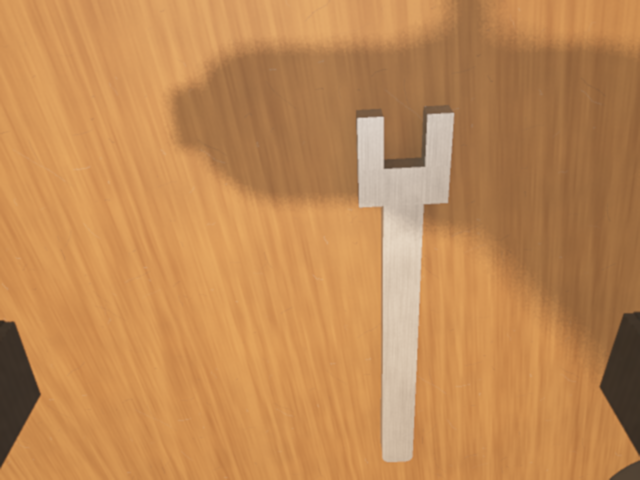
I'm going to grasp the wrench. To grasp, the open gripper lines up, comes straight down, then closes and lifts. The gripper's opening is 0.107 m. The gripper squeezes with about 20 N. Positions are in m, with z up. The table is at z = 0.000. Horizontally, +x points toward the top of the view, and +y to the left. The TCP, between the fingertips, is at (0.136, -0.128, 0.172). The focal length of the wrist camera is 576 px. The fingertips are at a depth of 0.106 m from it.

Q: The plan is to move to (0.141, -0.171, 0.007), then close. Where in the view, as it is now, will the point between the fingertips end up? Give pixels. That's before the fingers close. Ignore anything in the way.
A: (415, 79)

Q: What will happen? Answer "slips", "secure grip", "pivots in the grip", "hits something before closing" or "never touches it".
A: never touches it
